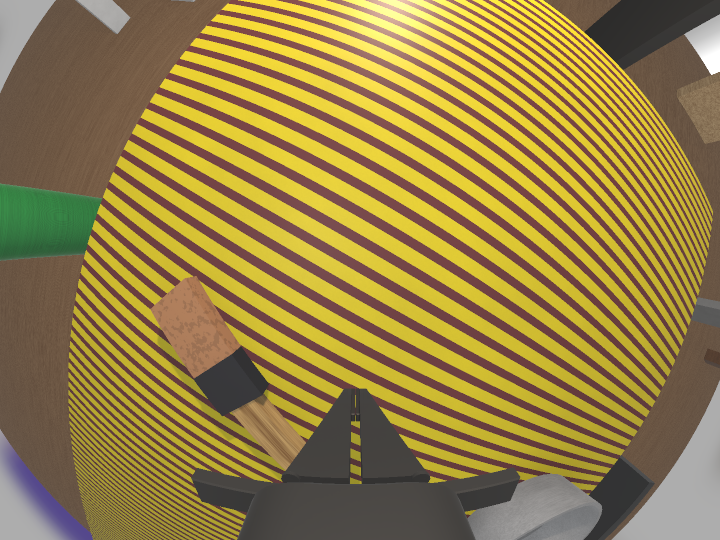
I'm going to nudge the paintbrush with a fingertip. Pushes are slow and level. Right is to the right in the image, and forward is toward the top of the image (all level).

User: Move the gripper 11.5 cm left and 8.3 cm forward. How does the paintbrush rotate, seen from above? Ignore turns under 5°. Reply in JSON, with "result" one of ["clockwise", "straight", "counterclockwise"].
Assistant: {"result": "straight"}
